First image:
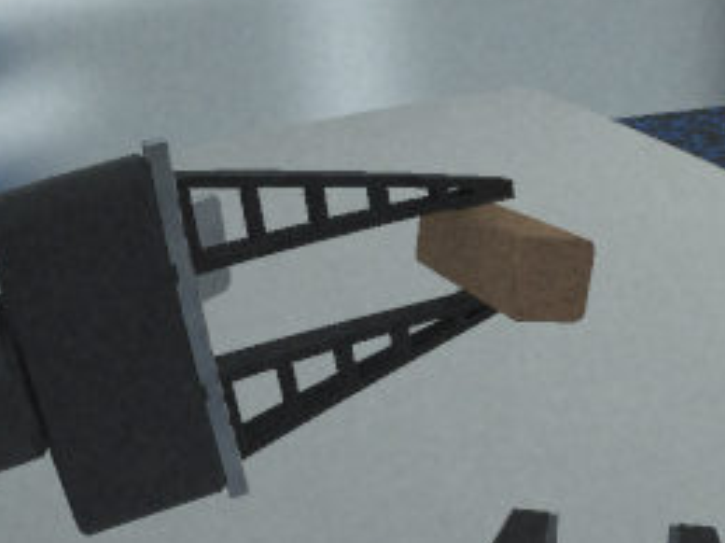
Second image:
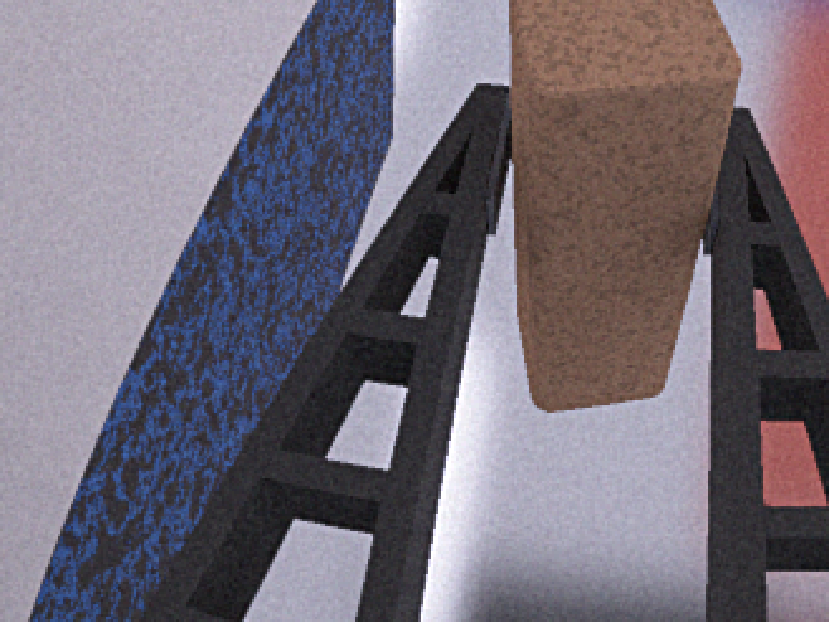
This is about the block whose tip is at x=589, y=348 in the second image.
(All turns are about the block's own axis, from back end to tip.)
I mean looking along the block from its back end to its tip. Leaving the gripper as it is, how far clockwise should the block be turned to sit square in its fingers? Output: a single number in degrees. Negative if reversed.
15
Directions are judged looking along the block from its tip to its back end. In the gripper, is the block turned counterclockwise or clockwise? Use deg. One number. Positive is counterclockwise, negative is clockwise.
-15
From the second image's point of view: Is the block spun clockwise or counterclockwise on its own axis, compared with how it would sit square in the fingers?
counterclockwise
